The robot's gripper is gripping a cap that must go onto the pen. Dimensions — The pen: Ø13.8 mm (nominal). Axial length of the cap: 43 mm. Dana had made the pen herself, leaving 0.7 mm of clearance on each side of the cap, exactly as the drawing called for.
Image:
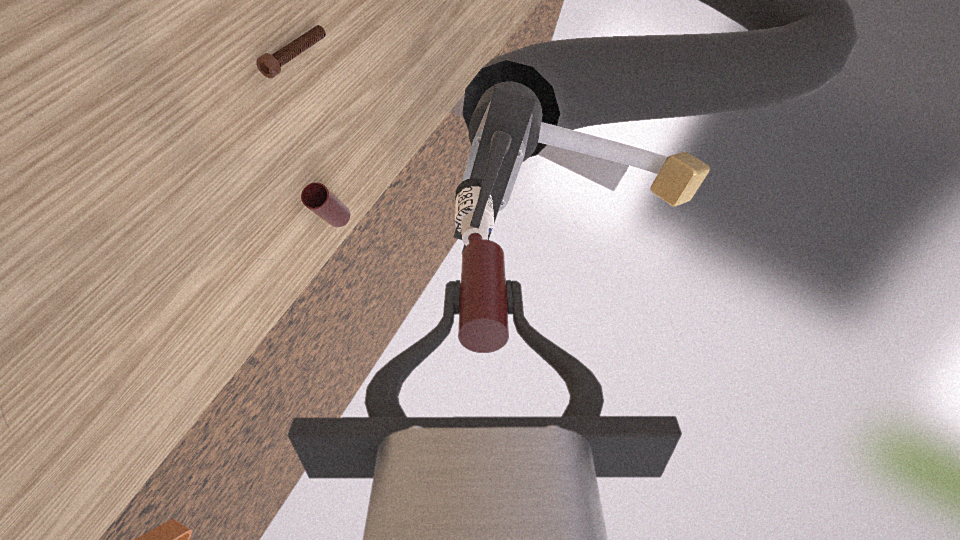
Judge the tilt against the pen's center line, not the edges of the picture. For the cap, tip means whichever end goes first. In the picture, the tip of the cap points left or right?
right

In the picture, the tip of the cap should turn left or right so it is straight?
left

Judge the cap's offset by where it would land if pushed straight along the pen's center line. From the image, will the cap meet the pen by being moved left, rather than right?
Yes

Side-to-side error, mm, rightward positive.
3.2 mm

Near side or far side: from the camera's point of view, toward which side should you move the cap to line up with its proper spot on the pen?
Far side

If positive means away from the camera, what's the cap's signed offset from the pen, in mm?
-16.2 mm
